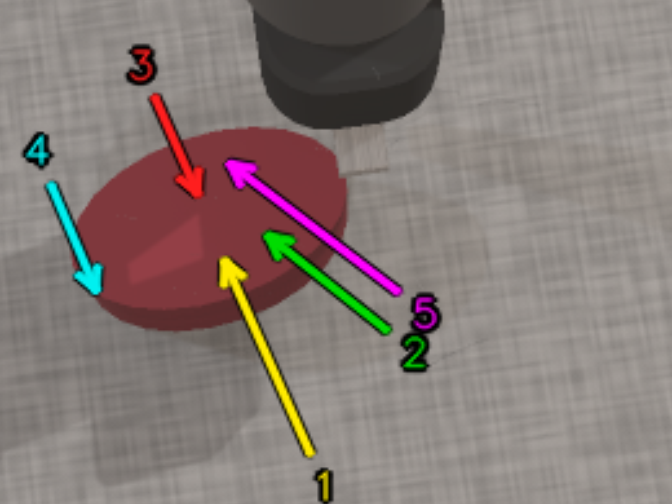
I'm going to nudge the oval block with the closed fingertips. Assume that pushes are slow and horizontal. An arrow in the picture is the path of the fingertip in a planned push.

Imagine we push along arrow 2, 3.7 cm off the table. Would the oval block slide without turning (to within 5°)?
No
